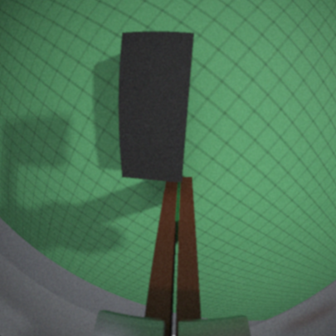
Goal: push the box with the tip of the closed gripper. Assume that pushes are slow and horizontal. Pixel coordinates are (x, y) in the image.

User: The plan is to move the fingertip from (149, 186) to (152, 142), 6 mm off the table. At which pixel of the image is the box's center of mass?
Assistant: (157, 105)

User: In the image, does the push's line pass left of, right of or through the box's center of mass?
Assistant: Through it

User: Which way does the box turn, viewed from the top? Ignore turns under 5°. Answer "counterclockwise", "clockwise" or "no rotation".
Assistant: no rotation
